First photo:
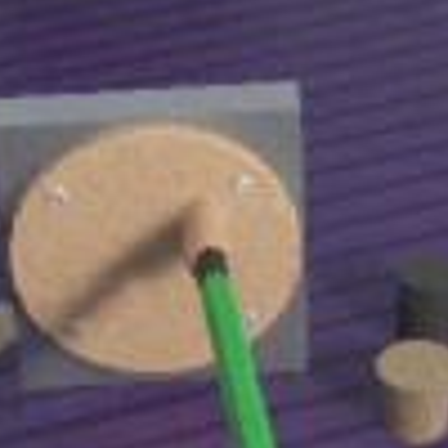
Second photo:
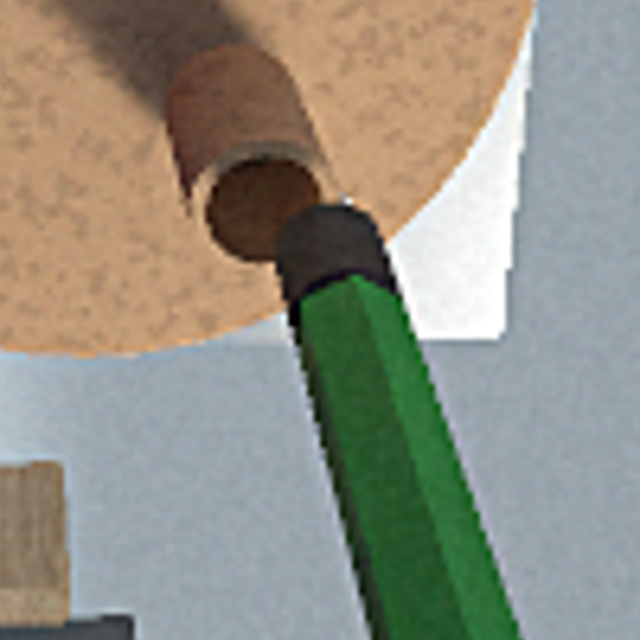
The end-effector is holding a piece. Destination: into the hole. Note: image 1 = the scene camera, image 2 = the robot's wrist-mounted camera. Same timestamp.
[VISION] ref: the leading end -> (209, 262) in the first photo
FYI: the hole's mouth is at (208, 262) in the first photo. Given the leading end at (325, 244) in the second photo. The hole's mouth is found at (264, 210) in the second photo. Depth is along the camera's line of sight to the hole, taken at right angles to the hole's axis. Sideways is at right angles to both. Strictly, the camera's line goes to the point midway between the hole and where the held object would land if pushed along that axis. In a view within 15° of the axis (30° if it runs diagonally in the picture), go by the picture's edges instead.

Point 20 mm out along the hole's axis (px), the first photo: (211, 301)
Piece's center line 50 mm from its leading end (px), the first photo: (234, 363)
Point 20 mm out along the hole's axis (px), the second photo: (297, 311)
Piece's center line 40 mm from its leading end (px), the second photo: (412, 533)
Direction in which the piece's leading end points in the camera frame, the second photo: [-0.04, -0.50, 0.87]
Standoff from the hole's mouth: 6.9 mm
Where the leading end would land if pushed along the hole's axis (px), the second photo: (313, 212)
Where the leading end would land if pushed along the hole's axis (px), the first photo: (208, 249)
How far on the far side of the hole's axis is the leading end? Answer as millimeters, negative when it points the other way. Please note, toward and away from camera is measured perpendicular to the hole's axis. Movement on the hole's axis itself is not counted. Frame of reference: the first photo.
-4.6
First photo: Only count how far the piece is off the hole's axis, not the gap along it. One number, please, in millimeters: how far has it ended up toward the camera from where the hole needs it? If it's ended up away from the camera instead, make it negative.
+4.6 mm
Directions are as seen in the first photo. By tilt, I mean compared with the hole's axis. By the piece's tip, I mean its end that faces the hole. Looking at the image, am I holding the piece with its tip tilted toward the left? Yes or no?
Yes
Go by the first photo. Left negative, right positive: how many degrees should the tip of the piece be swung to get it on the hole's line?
5.5°
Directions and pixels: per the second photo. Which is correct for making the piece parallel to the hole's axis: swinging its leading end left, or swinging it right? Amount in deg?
Left, 2.0°
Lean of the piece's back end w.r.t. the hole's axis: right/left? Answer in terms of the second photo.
Left
